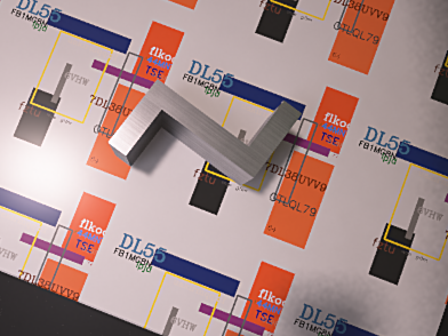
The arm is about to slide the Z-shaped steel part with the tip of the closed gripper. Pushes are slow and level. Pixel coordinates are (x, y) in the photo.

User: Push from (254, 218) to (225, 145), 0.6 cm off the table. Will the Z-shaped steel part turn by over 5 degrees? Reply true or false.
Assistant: true
